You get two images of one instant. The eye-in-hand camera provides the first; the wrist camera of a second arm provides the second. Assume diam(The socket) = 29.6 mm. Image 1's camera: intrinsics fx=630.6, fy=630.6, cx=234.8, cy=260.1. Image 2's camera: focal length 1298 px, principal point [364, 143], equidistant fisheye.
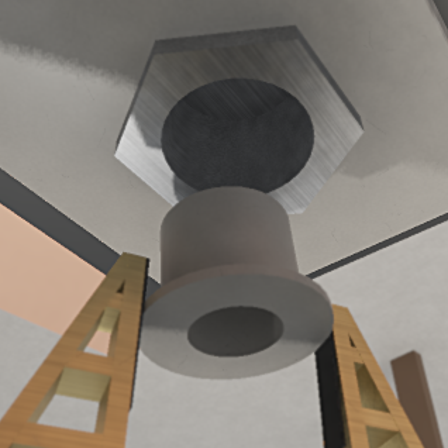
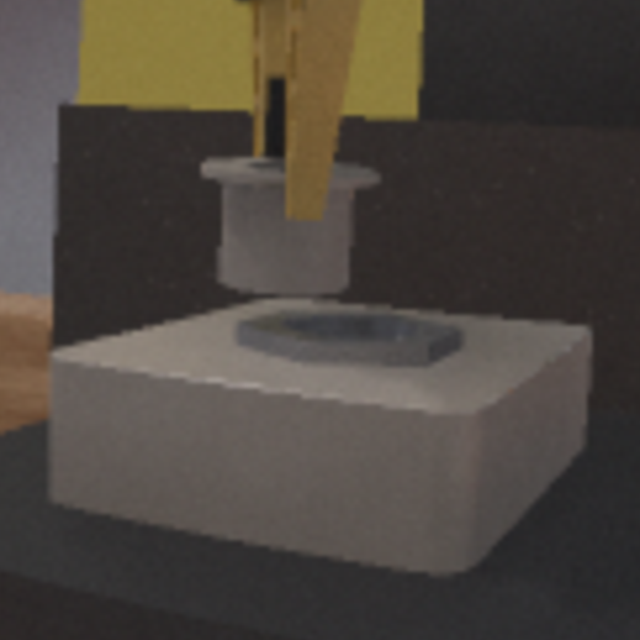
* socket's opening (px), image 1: [237, 143]
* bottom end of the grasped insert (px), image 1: [225, 232]
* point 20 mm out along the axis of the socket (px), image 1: [241, 219]
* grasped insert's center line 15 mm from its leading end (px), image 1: [231, 293]
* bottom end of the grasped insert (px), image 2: [283, 282]
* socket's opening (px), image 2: [351, 326]
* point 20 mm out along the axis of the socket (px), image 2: [355, 231]
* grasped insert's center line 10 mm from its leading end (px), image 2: [286, 234]
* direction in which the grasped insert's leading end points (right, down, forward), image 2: [-0.06, 1.00, 0.08]
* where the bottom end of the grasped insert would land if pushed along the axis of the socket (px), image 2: [281, 327]
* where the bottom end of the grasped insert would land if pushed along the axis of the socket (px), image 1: [224, 199]
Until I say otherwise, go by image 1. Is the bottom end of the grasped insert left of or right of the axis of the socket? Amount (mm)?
3.1 mm left
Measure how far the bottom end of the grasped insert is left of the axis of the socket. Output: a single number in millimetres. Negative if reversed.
3.1
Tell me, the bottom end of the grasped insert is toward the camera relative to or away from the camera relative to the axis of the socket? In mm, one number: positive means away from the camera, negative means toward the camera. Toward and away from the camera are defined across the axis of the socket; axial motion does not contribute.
15.1
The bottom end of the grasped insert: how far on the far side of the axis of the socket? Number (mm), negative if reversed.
15.1
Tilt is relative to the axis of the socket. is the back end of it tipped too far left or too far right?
right
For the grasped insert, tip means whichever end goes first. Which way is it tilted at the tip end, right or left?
left
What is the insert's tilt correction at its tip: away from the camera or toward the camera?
The tip needs 2° away from the camera.
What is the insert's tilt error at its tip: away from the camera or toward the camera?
The tip is off by 2° toward the camera.
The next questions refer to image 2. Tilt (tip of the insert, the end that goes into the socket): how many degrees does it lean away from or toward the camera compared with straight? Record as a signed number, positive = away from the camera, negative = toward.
4°
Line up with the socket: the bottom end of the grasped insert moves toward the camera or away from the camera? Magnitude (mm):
5.6 mm away
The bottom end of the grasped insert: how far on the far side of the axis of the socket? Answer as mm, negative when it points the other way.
-5.6
